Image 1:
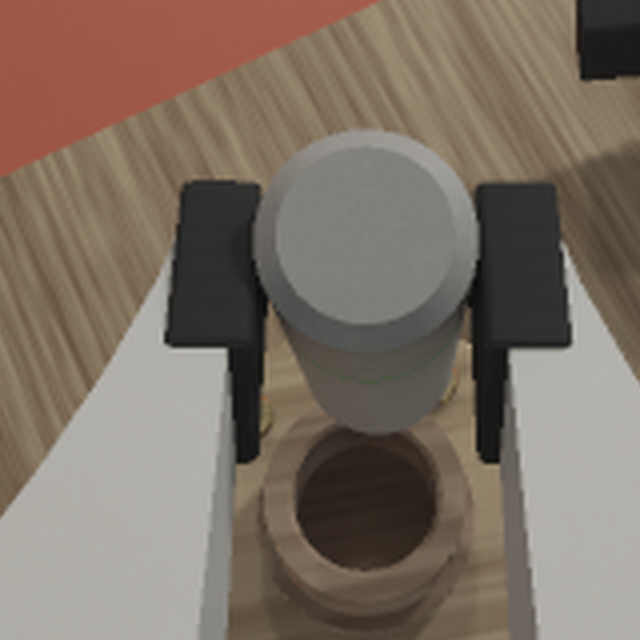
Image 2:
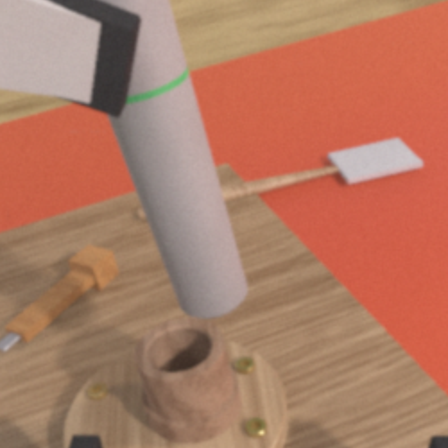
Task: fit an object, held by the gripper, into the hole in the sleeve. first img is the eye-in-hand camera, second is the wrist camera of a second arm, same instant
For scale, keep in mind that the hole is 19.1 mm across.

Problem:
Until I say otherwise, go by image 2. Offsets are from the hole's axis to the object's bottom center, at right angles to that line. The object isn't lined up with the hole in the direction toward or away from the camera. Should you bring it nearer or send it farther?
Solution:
Farther
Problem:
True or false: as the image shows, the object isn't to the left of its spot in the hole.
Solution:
True
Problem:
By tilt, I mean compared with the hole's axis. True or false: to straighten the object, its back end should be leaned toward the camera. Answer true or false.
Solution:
true
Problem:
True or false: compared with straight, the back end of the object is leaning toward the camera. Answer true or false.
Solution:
false
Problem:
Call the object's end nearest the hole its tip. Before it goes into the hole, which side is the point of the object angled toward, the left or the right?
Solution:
It's angled toward the right.
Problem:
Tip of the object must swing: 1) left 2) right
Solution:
1
